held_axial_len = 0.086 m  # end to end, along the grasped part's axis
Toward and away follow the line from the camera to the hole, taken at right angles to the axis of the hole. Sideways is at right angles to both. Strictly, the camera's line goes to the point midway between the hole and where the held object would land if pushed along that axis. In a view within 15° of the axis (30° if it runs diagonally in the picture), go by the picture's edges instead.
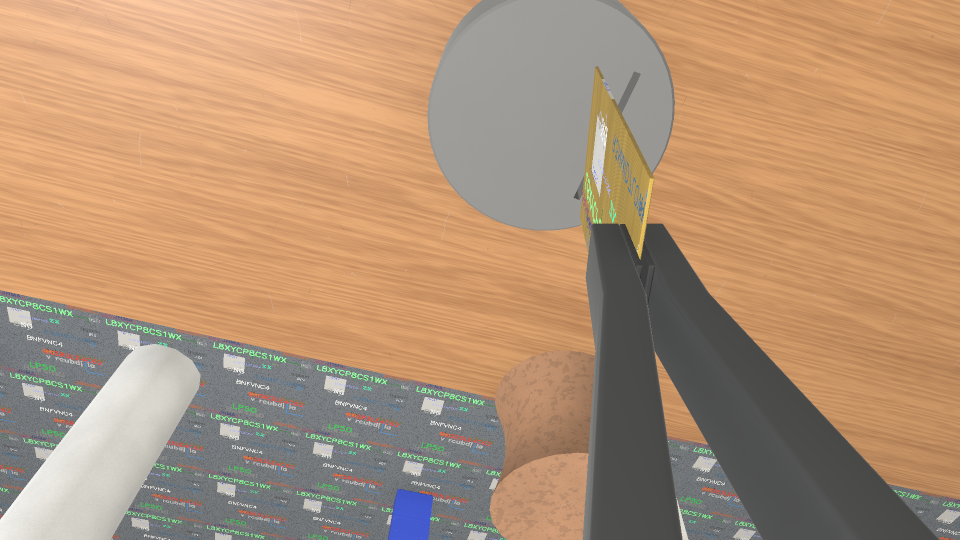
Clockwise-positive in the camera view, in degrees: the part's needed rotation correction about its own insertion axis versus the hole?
19°

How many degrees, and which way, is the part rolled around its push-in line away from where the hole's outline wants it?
19° counterclockwise.

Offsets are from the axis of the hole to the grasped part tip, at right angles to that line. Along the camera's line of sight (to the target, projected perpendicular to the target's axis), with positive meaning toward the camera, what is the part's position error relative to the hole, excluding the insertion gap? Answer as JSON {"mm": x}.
{"mm": 14.8}

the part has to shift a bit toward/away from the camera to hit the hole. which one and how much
away, 14.8 mm

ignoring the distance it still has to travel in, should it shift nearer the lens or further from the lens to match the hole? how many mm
further from the lens, 14.8 mm

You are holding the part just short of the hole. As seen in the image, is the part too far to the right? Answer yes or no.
No
